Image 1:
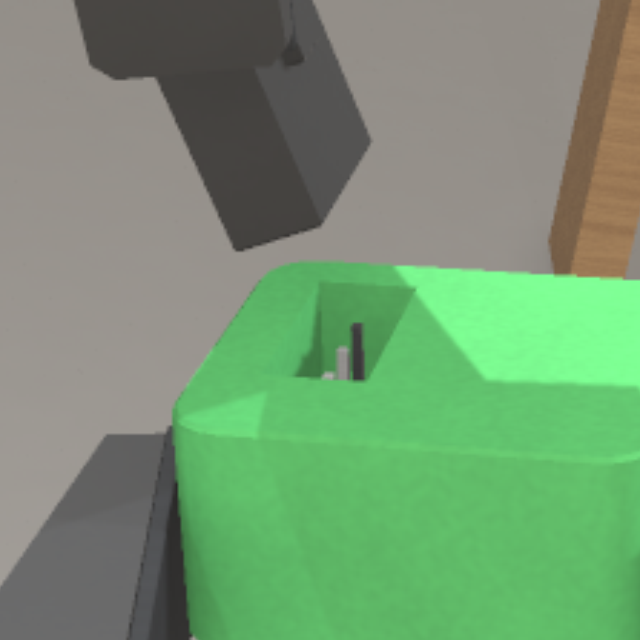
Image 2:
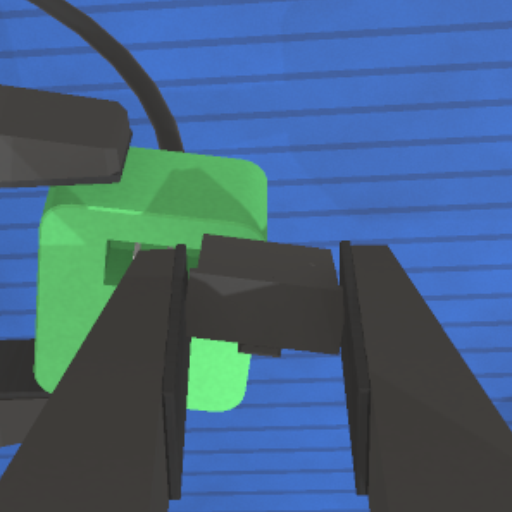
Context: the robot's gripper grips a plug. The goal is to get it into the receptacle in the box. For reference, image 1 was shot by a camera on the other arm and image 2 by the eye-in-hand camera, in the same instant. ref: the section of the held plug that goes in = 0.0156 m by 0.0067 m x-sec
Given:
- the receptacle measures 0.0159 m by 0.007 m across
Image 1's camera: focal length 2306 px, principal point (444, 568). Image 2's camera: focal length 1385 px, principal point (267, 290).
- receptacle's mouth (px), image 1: (342, 329)
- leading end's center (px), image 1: (307, 197)
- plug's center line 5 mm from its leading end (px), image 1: (279, 133)
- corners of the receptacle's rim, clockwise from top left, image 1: (319, 281), (417, 287), (367, 382), (260, 374)
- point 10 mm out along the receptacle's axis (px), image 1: (336, 187)
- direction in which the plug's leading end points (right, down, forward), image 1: [0.37, 0.83, 0.42]
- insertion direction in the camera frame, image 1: [0.01, 0.87, 0.49]
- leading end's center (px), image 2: (263, 267)
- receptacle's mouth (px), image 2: (167, 269)
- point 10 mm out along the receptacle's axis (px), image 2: (162, 315)
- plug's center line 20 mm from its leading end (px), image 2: (264, 310)
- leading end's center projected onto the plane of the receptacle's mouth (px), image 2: (264, 245)
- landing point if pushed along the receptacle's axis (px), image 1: (309, 260)
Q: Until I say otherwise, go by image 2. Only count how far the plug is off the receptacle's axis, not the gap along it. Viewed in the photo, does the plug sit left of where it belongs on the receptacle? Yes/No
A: No
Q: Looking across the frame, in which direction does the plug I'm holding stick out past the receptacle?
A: To the right.
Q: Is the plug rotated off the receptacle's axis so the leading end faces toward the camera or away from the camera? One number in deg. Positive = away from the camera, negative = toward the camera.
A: 21
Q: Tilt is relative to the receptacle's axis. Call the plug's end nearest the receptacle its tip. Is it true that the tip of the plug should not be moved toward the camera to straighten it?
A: No
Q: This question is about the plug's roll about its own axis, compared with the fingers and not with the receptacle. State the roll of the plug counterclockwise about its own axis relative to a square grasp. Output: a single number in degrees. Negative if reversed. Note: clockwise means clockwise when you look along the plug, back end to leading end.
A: -9
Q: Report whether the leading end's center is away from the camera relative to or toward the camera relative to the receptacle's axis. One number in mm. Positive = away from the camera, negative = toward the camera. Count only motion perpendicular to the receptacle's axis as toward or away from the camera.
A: -5
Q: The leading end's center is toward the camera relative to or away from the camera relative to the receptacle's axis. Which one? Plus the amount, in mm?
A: toward, 5 mm
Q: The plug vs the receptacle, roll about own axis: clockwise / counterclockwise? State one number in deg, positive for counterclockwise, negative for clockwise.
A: 0
